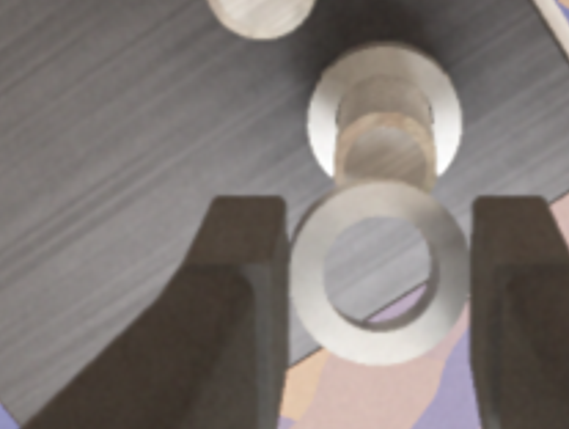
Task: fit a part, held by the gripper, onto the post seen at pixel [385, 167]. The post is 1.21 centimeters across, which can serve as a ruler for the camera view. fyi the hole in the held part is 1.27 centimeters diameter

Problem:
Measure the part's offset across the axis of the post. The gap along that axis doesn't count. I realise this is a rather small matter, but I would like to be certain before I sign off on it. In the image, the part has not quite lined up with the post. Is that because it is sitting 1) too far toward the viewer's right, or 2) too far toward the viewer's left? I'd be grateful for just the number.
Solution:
2

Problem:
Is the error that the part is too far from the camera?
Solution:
Yes

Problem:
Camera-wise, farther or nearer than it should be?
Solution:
Farther

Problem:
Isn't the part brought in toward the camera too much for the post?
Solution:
No

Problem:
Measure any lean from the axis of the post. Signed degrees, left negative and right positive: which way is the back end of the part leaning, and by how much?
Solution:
+8°

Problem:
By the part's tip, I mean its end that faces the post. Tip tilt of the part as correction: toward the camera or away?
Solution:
As correction, the tip should be tilted 9° toward the camera.

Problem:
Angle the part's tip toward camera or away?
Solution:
toward
